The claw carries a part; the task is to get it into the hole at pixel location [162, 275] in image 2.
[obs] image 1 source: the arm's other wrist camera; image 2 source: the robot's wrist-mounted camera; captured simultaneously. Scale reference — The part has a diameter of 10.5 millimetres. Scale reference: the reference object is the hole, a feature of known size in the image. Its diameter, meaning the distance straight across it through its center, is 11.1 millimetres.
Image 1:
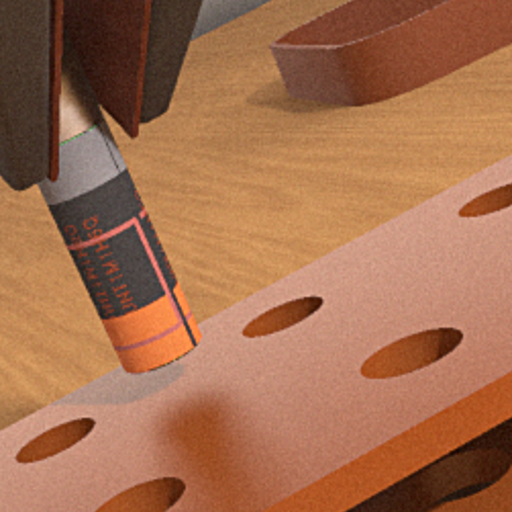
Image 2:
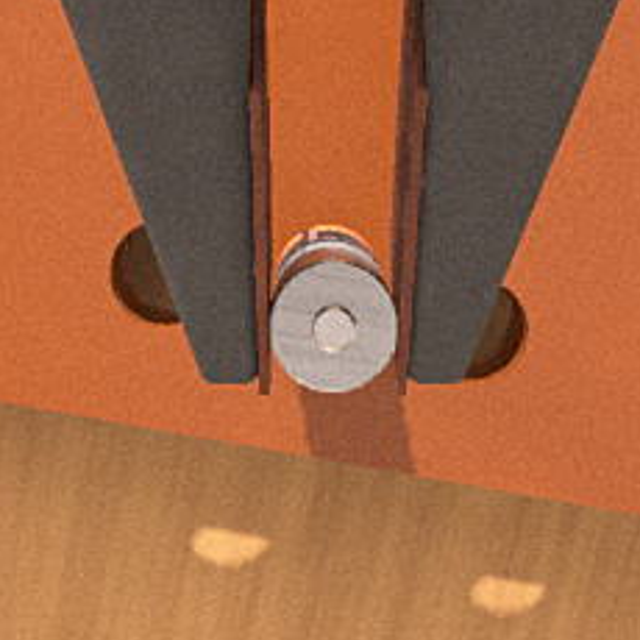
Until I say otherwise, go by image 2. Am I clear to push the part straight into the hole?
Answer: No. Shift the part 17 mm left. Then guide it straight in.
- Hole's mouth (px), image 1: [282, 316]
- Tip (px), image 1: [163, 354]
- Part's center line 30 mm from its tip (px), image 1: [61, 131]
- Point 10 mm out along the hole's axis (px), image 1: [252, 246]
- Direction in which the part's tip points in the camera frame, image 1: [0.43, 0.86, 0.28]
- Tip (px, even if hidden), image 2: [327, 278]
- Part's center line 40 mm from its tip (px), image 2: [333, 321]
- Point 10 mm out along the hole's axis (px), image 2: [155, 284]
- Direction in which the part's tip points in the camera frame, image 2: [0.00, -0.33, 0.94]
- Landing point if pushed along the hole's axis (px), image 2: [327, 274]
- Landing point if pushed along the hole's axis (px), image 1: [176, 382]
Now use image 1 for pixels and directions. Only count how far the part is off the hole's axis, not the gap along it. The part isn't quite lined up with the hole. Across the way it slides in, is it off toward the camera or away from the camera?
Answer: toward
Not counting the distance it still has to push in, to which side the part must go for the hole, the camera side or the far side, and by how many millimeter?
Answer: To the far side, 8 mm.
